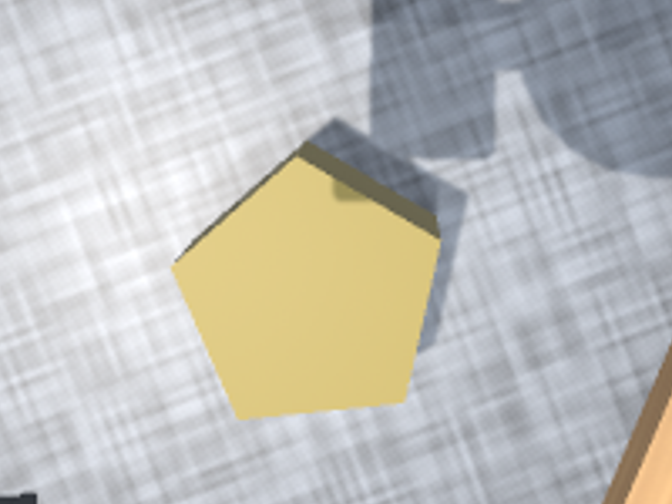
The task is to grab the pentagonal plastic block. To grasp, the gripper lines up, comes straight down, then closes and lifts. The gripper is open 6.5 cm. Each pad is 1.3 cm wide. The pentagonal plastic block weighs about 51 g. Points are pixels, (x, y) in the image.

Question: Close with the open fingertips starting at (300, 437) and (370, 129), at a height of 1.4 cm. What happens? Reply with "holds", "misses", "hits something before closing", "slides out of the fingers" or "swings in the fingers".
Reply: holds
